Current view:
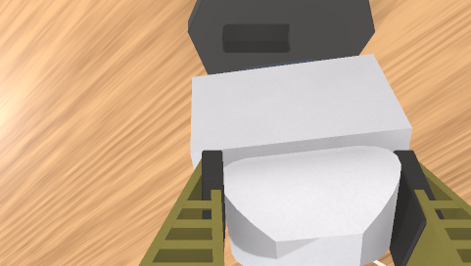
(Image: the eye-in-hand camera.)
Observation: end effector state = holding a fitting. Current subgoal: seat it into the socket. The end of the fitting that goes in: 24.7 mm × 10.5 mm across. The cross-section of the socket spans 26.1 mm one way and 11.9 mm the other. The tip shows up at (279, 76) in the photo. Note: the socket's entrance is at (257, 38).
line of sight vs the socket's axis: 28°
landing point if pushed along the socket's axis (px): (269, 34)
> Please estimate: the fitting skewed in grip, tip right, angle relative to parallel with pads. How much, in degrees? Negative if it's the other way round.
0
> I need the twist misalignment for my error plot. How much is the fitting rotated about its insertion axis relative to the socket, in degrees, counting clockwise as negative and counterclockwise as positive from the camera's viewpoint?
9°
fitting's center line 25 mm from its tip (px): (289, 122)
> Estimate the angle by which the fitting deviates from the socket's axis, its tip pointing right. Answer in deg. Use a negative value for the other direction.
0
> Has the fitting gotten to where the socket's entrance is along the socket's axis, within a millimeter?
no
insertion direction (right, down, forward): [0.00, -0.65, 0.76]
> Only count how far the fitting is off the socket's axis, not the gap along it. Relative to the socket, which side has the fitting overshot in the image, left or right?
Right
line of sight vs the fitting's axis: 33°
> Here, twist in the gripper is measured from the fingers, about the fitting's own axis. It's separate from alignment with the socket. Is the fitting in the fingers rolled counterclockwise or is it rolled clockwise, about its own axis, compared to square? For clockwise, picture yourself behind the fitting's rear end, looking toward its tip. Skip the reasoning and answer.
counterclockwise
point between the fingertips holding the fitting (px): (302, 178)
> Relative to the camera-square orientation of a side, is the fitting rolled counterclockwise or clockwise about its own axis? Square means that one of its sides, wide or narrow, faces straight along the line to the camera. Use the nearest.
clockwise
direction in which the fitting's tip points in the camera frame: [0.00, -0.65, 0.76]
